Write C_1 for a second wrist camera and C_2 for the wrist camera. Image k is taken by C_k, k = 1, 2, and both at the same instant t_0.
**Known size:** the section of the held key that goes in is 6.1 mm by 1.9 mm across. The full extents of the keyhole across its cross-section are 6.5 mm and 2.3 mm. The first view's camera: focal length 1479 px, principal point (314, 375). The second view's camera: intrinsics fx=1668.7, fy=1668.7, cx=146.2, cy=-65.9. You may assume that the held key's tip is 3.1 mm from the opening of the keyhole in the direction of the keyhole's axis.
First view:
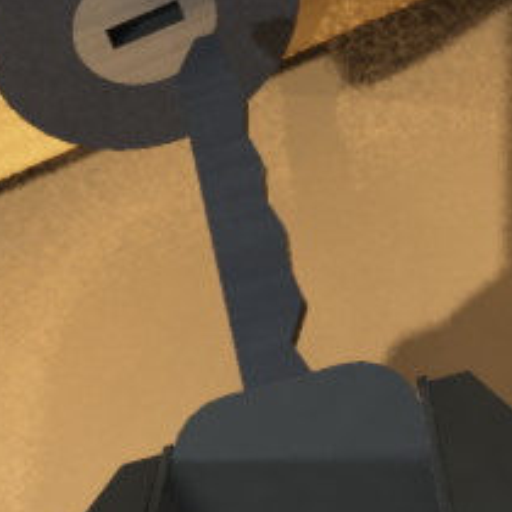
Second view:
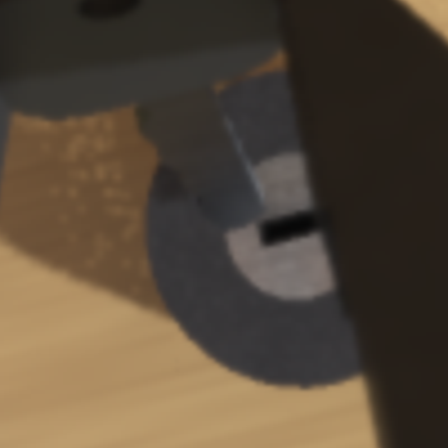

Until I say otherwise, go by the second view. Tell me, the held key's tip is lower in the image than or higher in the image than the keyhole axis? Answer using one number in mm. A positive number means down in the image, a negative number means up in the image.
-0.5
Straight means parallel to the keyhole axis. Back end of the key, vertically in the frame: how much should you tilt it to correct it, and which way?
17°, down
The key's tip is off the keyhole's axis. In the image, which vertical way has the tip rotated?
Down
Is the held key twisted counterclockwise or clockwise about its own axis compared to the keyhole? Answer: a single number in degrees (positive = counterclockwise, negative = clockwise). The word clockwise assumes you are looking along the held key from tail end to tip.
1
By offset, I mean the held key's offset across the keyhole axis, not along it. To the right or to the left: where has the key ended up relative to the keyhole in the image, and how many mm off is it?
To the left, 4.5 mm
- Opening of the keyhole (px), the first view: (145, 24)
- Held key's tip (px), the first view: (208, 41)
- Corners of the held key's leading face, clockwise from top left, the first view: (194, 38), (216, 31), (221, 44), (200, 50)
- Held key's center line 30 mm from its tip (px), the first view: (283, 373)
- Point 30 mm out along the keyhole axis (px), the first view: (249, 278)
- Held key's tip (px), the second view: (234, 219)
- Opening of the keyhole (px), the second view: (294, 226)
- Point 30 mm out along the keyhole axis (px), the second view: (193, 222)
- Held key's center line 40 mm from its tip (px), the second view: (128, 24)
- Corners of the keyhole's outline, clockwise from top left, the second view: (255, 222), (327, 203), (334, 229), (262, 248)
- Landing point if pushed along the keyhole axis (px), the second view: (243, 219)
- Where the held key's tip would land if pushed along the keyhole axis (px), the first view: (198, 19)
